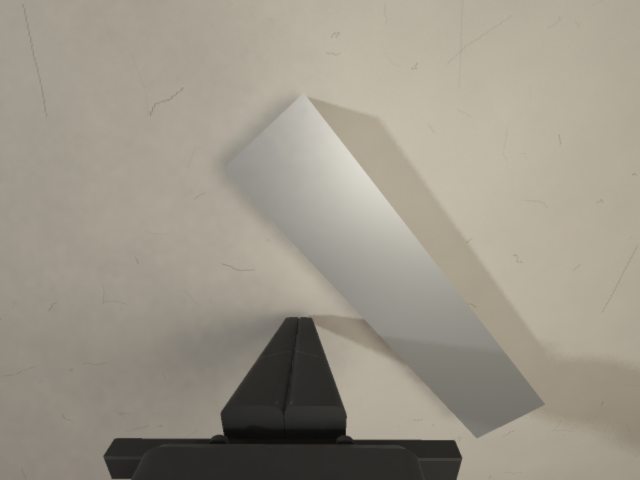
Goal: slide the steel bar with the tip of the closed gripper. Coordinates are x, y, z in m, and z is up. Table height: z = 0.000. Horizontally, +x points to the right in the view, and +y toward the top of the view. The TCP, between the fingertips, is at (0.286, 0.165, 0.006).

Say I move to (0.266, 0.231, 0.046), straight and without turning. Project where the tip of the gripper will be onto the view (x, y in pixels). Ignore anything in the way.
(215, 213)

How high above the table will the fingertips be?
0.046 m

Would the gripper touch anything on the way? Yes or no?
No
